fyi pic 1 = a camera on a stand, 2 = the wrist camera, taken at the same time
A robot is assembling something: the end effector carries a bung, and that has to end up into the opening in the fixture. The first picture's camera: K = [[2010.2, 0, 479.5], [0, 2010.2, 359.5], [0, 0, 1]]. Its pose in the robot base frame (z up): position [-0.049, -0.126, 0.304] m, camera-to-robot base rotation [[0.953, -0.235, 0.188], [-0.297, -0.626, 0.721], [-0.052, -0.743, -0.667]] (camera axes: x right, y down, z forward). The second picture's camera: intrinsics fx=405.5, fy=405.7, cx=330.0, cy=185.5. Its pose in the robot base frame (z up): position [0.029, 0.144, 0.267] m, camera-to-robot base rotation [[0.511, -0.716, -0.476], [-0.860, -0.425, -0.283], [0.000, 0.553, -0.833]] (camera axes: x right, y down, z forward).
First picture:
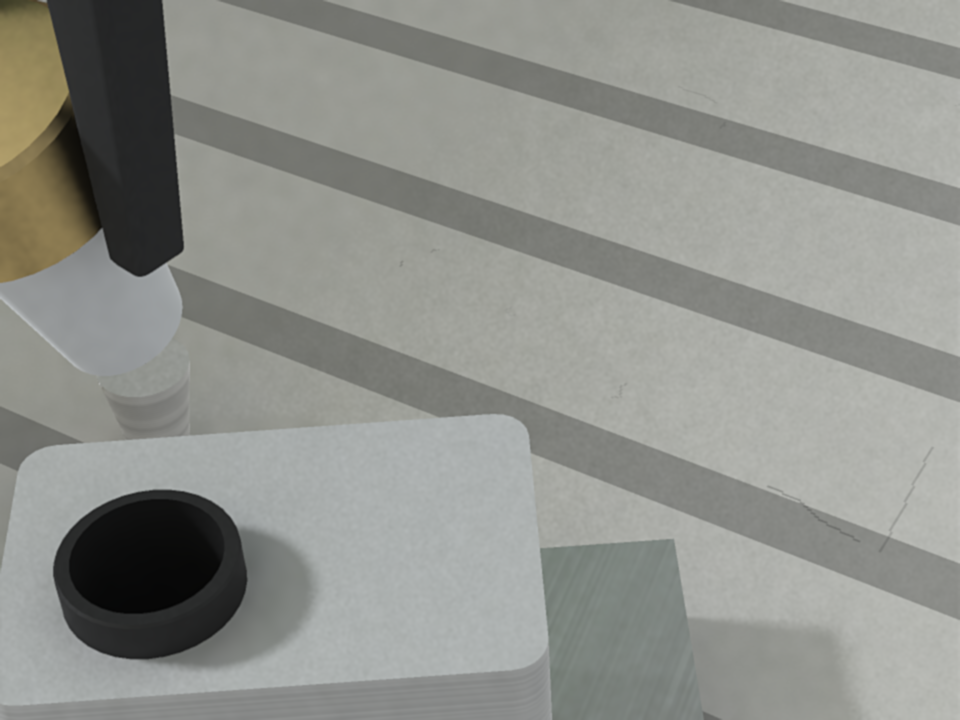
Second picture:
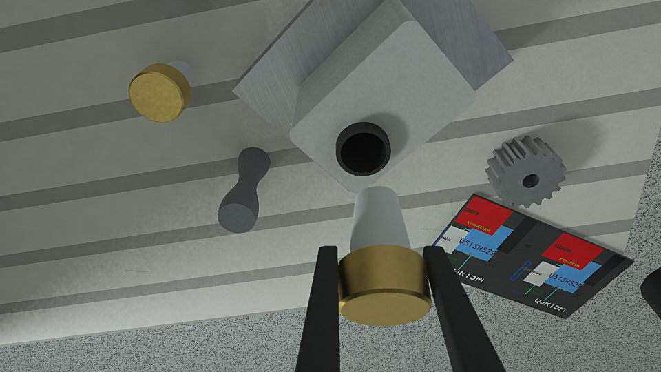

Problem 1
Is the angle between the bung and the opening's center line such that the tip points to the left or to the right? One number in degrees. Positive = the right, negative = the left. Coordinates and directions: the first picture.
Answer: 16
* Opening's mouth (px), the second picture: (363, 153)
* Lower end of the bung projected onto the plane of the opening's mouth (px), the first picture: (173, 548)
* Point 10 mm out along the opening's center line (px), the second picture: (364, 163)
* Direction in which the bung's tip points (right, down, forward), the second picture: [0.01, -0.78, 0.62]
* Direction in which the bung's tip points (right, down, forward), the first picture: [0.26, 0.55, 0.79]
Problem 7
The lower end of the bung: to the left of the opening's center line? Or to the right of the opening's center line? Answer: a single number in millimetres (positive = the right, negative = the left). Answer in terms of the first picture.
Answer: 3.9
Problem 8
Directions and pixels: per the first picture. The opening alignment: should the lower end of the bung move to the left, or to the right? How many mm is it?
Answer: Left, 3.9 mm
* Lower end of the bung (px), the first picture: (121, 321)
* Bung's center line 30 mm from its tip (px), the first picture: (19, 179)
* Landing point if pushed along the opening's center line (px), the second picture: (367, 147)
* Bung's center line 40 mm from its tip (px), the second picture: (383, 294)
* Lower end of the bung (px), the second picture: (376, 199)
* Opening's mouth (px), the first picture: (146, 554)
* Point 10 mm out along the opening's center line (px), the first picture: (135, 506)
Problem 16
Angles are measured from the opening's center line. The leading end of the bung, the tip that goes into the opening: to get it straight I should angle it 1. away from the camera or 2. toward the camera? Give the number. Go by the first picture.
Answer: 2
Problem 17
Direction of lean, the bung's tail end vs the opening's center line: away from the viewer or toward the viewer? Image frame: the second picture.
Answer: Away
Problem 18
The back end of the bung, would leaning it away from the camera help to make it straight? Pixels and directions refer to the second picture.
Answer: No
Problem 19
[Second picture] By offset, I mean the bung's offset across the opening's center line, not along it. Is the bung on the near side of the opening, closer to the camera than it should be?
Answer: Yes
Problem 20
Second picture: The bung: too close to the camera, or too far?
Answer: Too close
